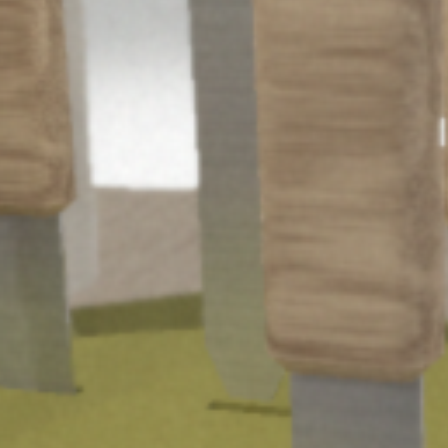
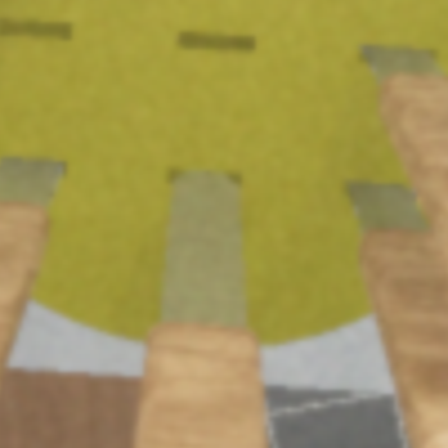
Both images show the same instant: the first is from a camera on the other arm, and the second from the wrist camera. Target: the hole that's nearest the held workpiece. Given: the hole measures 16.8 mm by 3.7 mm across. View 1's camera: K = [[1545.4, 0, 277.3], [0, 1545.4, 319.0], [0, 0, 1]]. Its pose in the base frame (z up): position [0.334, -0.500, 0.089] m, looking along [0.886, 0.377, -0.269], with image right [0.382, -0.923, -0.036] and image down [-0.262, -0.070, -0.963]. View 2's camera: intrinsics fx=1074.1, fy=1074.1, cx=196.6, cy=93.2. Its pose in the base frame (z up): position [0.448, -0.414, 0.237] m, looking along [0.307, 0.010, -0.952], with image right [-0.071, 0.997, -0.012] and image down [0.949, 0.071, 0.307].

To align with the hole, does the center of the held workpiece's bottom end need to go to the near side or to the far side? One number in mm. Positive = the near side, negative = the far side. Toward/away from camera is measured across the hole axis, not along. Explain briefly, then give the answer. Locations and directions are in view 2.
View 2: tip at [205, 172], hole at [205, 178]
View 1: tip at [251, 398], hole at [257, 409]
Let g be the gap along the axis, d the offset away from view 2's camera, and s the offset to the right in view 2
s ≈ 0.1 mm
In view 2 it looks -1.3 mm out along the axis: 0.38 g + 0.92 d = -1.3
In view 1 it looks 1.7 mm out along the axis: 0.95 g + 0.3 d + 0.11 s = 1.7
Solving: g = 2.6 mm, d = -2.5 mm
=> -2.5

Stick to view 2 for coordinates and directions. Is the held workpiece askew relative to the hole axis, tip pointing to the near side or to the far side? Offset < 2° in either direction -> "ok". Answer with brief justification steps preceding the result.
If it were straight, the held workpiece would be seen about 22° from end-on
It's seen about 22° from end-on
Its tail end leans 22 - 22 = 0°
=> ok

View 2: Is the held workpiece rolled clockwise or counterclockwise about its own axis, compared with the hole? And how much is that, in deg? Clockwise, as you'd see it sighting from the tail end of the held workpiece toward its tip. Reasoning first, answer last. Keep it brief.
Across its tip, its midline runs from [190, 171] to [221, 174]
Matched to the hole, that would run from [190, 171] to [221, 173]
So it's rolled about 1° clockwise
=> Clockwise, 1°

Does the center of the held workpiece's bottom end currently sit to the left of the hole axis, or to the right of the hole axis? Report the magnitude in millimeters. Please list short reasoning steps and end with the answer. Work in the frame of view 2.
Tip at [205, 172], hole at [205, 178]
Gap along the axis ≈ 2.6 mm
Pushed straight in, it lands at [206, 168]
Its miss has a component of 0.4 px right
Scale that way ≈ 4.41 px/mm
Offset = 0.4 / 4.41 = 0.1 mm
=> Right, 0.1 mm
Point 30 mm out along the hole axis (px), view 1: [249, 219]
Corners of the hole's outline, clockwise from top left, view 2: [169, 168], [243, 173], [241, 188], [168, 183]
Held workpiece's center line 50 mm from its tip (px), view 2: [204, 276]
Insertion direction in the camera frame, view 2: [0.01, -0.31, 0.95]
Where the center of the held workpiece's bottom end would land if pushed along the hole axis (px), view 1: [251, 414]

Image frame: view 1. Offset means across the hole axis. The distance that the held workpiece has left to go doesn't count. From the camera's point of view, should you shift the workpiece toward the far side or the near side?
The far side
